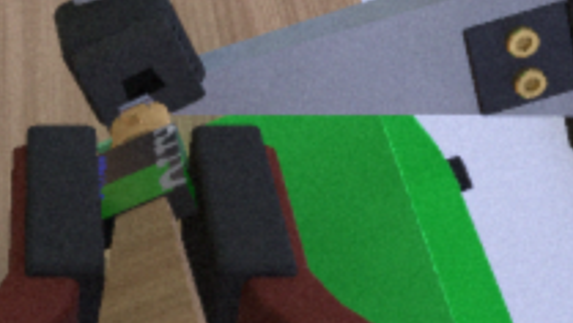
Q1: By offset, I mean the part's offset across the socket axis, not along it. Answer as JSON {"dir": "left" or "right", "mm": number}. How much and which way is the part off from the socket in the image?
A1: {"dir": "left", "mm": 2}
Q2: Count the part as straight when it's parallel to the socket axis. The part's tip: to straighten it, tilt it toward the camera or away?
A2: Toward, by 16°.
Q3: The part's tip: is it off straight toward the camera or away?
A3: Away, by 16°.
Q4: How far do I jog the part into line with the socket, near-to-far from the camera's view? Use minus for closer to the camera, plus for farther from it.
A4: +1 mm
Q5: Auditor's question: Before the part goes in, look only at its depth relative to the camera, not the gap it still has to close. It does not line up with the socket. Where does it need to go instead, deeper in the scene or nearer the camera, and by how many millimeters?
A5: Deeper in the scene, 1 mm
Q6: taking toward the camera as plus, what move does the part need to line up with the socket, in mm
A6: -1 mm
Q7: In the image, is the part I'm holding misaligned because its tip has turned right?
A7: Yes
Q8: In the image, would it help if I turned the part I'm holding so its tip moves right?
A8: No
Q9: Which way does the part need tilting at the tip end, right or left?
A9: Left
